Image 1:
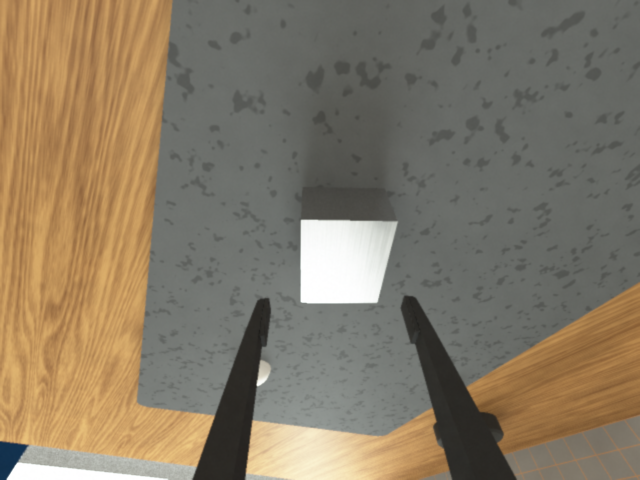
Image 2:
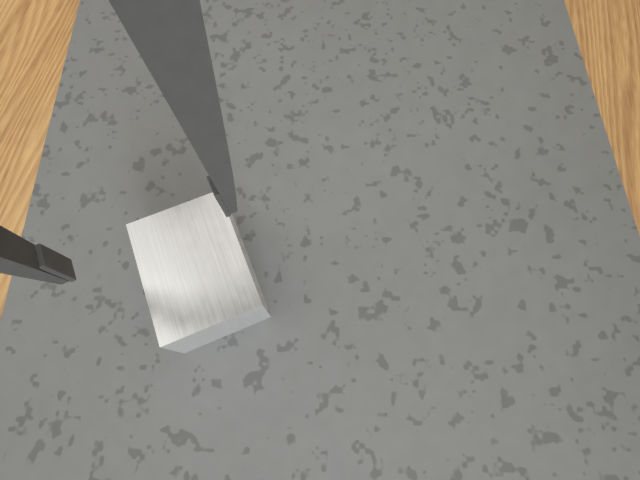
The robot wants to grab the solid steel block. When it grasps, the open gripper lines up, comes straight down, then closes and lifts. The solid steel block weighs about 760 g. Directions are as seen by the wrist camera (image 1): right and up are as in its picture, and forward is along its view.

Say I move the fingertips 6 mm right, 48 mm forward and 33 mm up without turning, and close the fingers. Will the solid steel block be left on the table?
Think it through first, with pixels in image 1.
Open fingertips: (293, 234) and (390, 233)
Their height above the table: 3 mm
Way in: clear.
The fingers overlap it by 29 mm from their tips.
Width at the pads: 47 mm
Once gripped, the pads press on it head-on.
Weight: about 760 g
Center of mass: (341, 247), 0 mm horizontally from the middle of where it's gripped
The pads can hold that.
Answer: No.

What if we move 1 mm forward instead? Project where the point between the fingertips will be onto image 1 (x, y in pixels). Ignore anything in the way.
(336, 302)

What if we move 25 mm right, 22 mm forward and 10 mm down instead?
(379, 312)
